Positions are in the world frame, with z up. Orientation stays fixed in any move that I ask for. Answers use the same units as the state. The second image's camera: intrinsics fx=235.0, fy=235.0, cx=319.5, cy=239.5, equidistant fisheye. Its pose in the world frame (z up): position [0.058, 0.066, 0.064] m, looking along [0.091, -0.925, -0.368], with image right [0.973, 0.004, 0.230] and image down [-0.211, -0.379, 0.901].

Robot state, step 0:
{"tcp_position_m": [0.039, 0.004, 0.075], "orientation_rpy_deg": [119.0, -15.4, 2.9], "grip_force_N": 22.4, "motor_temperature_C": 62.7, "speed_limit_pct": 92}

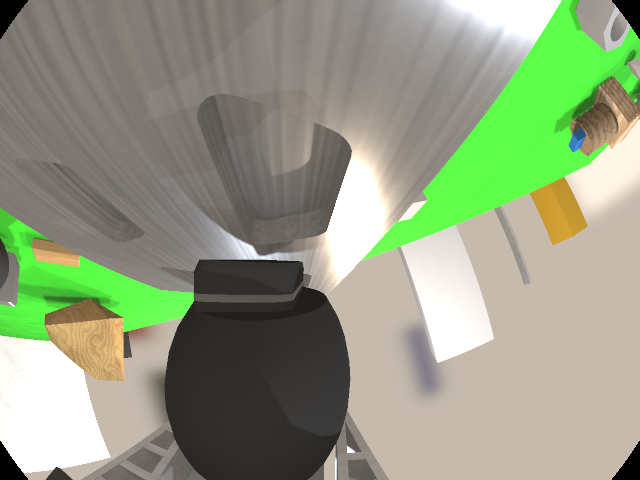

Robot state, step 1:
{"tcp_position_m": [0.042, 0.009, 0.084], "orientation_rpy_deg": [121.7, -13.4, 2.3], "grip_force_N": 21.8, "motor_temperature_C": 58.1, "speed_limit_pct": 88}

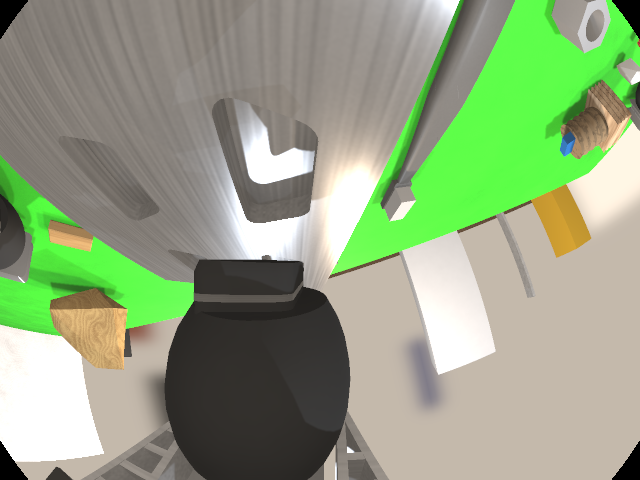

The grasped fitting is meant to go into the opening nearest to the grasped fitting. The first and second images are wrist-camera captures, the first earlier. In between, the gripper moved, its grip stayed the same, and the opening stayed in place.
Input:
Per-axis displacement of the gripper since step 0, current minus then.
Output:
[0.003, 0.005, 0.009]
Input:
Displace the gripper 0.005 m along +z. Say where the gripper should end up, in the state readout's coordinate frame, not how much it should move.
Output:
[0.042, 0.009, 0.089]
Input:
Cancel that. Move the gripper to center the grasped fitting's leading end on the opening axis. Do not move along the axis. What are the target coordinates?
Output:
[0.043, 0.015, 0.084]
